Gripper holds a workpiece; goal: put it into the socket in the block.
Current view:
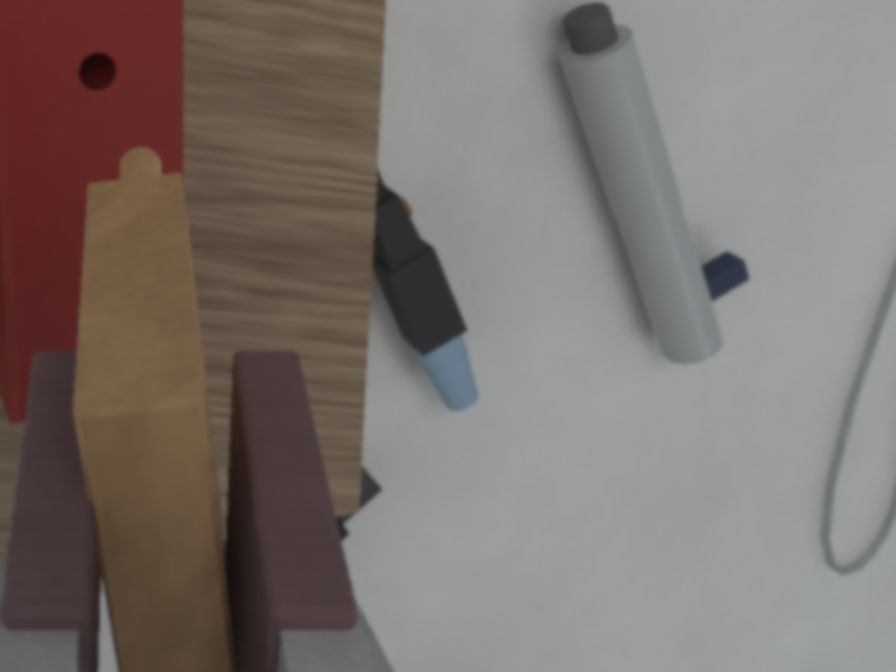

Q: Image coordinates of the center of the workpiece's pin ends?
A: (157, 292)
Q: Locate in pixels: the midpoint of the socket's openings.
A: (100, 188)
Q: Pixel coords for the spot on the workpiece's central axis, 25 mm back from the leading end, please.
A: (163, 432)
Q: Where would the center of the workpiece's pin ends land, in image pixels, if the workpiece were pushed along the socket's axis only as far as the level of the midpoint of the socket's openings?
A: (96, 208)
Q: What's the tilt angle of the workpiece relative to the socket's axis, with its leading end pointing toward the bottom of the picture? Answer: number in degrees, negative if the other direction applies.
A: -6
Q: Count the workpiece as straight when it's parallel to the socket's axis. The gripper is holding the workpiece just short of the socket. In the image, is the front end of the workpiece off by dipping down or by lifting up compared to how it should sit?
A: up
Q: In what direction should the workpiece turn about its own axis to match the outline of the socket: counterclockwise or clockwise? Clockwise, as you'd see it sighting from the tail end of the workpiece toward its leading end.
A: clockwise
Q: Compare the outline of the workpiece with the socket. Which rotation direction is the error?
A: Counterclockwise
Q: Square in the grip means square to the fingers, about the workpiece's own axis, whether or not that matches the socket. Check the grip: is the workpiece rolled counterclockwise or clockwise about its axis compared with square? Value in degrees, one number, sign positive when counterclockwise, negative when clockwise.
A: 7
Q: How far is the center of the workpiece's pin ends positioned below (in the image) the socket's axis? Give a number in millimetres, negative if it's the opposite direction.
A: 2.7
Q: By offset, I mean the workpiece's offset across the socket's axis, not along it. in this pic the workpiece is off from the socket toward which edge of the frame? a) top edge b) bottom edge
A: b
